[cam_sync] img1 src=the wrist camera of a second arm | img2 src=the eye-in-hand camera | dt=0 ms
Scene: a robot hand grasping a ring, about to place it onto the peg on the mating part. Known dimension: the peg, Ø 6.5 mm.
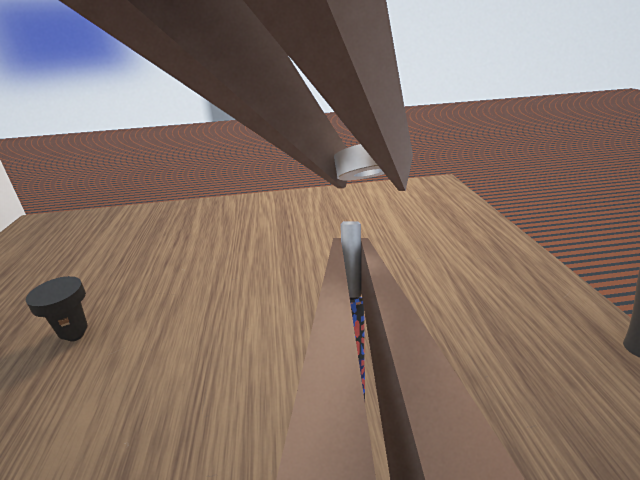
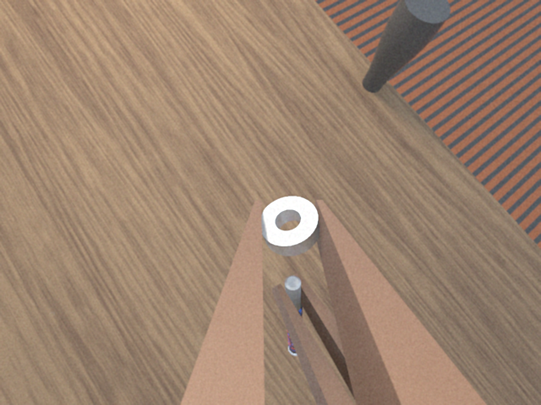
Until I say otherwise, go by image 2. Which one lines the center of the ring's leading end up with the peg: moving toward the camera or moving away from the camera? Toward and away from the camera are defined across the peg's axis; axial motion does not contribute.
toward
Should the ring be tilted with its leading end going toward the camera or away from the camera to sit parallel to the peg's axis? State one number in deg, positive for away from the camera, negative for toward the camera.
-1
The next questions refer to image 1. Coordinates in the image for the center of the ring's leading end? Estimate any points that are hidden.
(368, 173)
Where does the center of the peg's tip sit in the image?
(350, 221)
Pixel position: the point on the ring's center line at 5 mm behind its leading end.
(366, 158)
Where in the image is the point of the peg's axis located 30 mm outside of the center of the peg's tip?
(349, 126)
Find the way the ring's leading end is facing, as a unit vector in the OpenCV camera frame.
[0.17, 0.98, -0.04]
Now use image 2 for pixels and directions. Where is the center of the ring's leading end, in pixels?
(292, 231)
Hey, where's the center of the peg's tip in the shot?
(292, 281)
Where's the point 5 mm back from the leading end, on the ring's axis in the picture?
(289, 224)
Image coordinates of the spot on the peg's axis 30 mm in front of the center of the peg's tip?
(291, 239)
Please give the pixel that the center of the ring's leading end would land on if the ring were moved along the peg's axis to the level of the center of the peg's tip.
(292, 253)
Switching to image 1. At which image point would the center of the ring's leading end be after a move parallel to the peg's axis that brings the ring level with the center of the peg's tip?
(369, 220)
